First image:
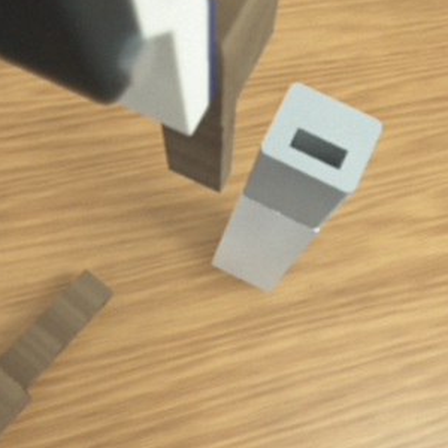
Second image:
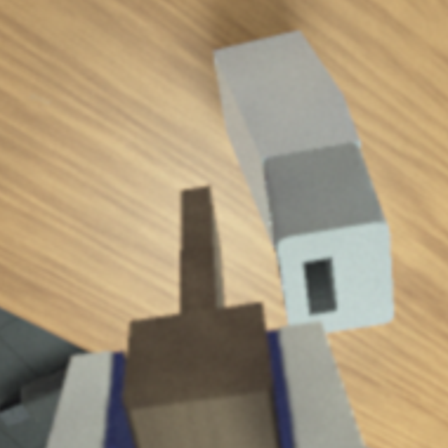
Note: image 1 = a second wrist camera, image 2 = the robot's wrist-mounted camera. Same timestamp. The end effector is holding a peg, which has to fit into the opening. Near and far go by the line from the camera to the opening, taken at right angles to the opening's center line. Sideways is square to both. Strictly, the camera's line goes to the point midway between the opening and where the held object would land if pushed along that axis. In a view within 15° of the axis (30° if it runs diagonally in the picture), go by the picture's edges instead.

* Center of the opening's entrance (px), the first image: [318, 148]
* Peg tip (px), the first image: [199, 171]
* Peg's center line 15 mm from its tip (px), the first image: [198, 147]
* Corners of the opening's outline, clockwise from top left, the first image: [298, 126], [348, 150], [339, 170], [288, 146]
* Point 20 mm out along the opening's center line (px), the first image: [338, 117]
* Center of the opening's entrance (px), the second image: [320, 287]
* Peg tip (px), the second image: [201, 220]
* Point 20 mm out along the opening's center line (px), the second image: [332, 339]
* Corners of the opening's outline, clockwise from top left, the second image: [302, 261], [332, 257], [337, 311], [309, 315]
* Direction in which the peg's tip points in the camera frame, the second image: [0.01, -0.56, 0.83]
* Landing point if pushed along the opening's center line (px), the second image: [200, 208]
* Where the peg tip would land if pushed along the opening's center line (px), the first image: [198, 178]
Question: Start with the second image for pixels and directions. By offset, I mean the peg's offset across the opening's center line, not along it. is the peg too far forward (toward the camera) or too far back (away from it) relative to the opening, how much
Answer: too far forward, 27.7 mm
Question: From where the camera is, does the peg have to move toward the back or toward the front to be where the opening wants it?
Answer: back
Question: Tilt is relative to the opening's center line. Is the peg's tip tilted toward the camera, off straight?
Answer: No.
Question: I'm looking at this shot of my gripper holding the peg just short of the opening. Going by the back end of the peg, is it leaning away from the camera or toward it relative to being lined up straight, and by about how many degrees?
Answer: Toward the camera, 5°
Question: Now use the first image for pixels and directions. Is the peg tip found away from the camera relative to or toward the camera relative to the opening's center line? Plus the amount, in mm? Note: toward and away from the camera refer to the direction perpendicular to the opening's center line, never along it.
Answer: Toward, 23.3 mm
